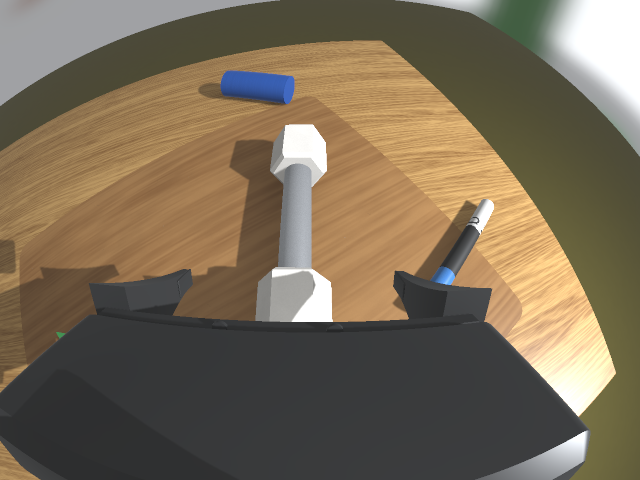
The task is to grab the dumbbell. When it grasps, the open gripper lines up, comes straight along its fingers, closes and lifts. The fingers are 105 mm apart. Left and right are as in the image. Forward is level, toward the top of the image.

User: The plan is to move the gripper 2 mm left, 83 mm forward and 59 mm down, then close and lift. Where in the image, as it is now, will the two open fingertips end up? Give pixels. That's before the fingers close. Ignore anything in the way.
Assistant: (235, 211) and (361, 212)

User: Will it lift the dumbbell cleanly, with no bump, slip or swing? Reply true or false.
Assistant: true

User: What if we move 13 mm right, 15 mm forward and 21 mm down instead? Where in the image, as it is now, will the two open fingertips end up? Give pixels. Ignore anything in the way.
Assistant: (227, 269) and (401, 269)

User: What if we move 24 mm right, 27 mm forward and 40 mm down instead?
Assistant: (253, 264) and (407, 264)
